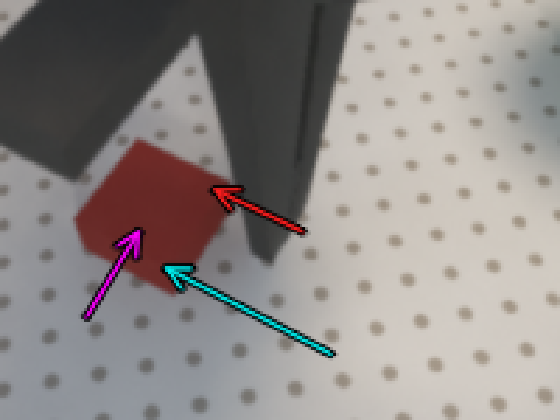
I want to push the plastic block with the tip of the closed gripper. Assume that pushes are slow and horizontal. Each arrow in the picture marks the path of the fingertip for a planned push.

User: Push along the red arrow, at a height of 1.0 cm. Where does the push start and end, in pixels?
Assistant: From [302, 231] to [215, 189]

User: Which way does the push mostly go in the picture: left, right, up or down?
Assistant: left

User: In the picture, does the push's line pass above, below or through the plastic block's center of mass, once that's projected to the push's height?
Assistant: Above it

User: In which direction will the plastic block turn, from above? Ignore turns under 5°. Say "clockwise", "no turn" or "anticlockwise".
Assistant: anticlockwise
